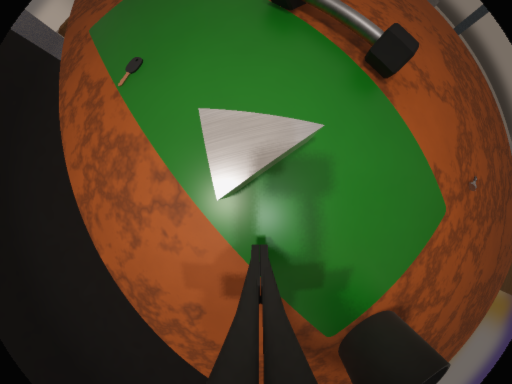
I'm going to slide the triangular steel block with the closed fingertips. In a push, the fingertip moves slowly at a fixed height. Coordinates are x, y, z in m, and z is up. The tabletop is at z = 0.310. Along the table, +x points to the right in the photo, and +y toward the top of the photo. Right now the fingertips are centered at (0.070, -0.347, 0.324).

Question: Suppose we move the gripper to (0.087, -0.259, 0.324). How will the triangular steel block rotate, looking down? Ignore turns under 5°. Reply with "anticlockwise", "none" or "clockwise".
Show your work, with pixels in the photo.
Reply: The push goes from (259, 254) to (283, 134).
In the photo, it goes mostly up.
The center of mass is at (248, 148).
The push's line passes right of the center of mass.
Pushing up, right of the center of mass, turns it counterclockwise.
Answer: anticlockwise

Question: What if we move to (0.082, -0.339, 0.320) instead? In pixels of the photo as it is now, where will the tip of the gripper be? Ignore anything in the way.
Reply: (275, 243)

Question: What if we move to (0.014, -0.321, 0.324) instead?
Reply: (184, 219)
